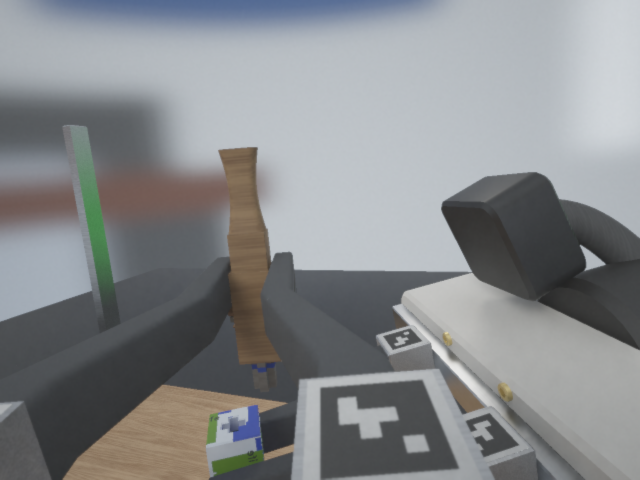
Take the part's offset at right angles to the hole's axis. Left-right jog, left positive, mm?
10.7 mm
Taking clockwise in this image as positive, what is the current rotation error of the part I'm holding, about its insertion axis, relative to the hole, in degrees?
+13°
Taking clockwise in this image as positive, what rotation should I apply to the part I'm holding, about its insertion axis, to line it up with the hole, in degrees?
-13°
